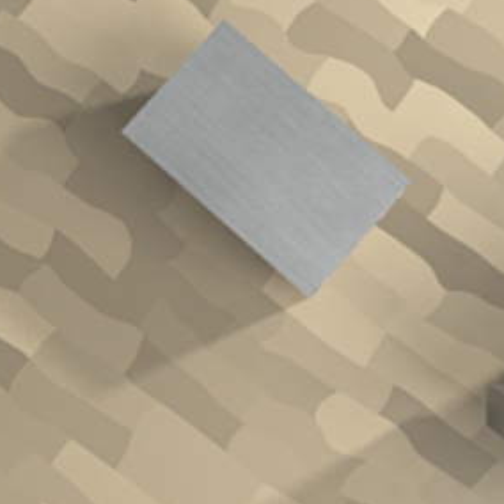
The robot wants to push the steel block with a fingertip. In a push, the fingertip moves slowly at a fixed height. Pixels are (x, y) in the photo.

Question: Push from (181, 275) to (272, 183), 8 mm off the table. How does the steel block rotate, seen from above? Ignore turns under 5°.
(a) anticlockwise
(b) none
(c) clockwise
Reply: b
